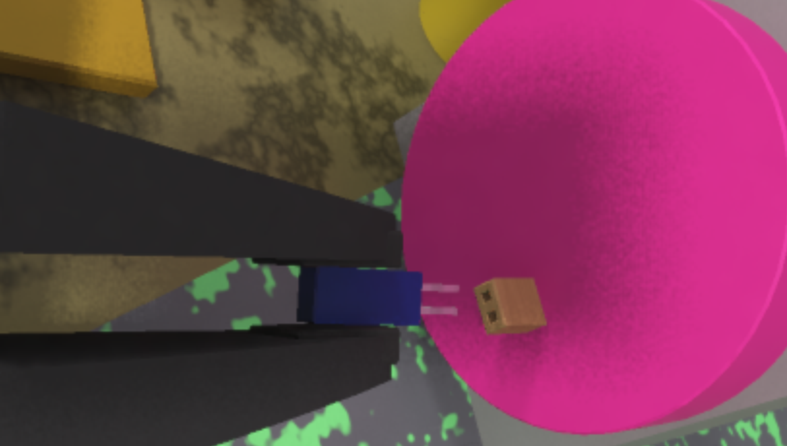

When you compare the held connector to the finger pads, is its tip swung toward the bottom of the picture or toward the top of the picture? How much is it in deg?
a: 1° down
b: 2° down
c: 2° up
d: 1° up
b
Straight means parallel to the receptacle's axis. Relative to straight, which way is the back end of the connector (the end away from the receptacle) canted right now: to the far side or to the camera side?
Far side
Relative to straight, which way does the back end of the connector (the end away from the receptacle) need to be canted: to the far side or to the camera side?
Camera side
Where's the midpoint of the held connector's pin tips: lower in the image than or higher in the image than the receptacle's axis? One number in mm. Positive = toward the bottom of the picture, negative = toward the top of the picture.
-1.2
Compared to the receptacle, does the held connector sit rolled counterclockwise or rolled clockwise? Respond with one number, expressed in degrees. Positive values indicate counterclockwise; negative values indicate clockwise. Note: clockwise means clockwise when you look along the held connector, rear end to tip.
-23
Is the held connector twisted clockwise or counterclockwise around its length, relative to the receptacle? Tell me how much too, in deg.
Clockwise, 23°
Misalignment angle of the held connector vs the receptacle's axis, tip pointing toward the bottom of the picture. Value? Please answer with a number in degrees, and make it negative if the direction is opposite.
2
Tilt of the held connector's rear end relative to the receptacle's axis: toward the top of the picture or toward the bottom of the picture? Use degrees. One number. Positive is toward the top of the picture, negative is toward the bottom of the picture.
2
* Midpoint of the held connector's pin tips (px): [455, 299]
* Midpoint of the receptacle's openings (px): [488, 306]
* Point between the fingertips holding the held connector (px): [374, 295]
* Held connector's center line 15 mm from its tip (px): [381, 296]
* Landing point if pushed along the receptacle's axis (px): [487, 299]
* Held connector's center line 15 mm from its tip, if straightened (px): [388, 300]
